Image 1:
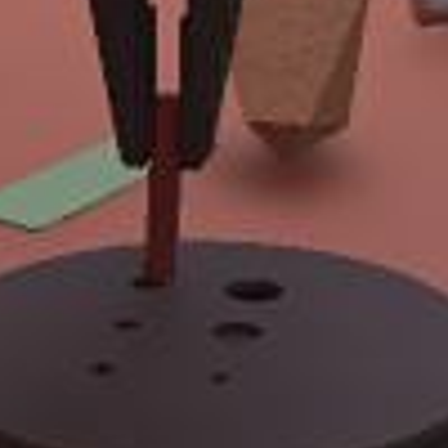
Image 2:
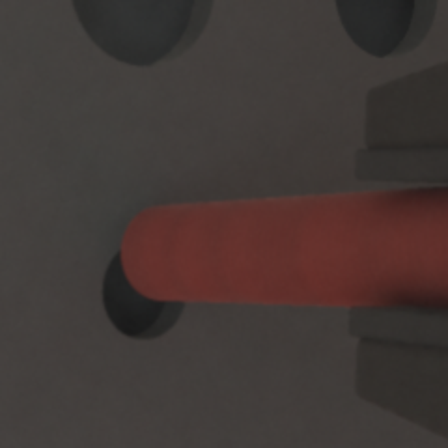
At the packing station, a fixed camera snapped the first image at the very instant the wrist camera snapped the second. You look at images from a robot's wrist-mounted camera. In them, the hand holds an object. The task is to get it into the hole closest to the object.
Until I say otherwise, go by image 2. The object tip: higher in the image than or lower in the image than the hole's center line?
Higher
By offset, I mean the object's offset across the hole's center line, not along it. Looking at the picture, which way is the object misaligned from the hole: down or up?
Up
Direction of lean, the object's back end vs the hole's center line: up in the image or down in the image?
Up
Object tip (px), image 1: (159, 278)
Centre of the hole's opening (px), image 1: (147, 283)
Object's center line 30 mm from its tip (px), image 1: (167, 138)
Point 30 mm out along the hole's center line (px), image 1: (148, 143)
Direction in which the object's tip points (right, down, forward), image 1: [0.00, 0.87, 0.49]
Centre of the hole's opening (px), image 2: (145, 290)
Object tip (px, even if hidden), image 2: (156, 252)
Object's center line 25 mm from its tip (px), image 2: (414, 248)
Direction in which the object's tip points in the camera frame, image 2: [-0.40, 0.00, 0.92]
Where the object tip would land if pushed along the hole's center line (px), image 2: (146, 252)
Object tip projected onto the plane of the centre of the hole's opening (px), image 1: (159, 284)
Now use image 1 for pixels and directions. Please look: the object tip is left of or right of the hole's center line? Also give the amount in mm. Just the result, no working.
Right, 2.6 mm
